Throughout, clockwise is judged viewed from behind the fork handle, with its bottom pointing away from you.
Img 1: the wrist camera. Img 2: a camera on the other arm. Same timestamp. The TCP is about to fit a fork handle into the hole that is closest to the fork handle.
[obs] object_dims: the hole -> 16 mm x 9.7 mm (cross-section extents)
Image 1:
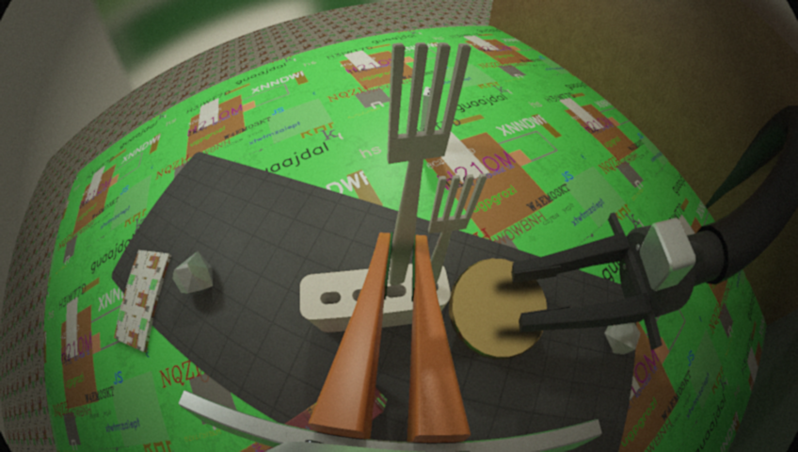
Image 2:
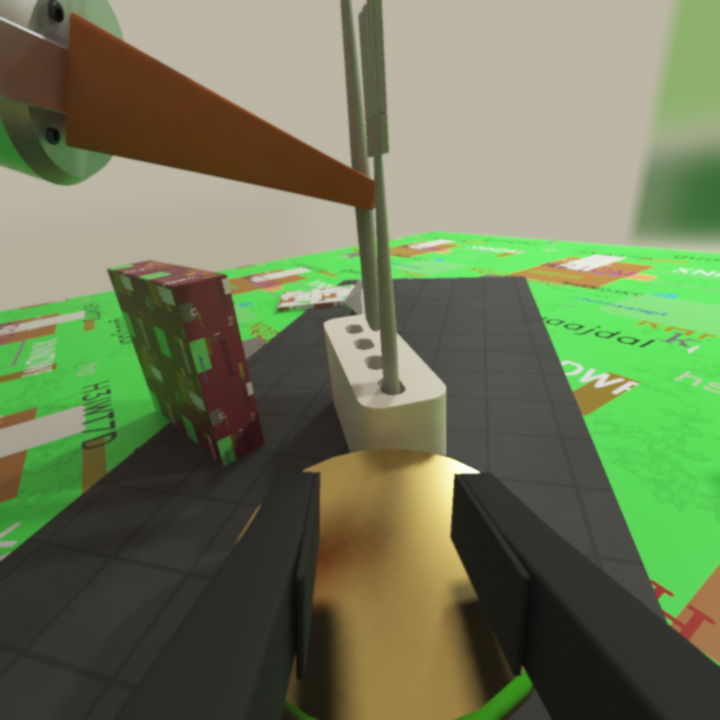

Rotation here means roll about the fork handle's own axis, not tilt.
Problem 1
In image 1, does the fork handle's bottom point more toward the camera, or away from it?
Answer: Away
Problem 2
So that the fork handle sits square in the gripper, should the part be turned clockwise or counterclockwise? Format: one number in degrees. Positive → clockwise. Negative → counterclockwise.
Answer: 19
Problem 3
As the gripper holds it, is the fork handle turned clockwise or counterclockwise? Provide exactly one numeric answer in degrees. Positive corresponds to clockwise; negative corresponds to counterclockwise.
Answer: -19
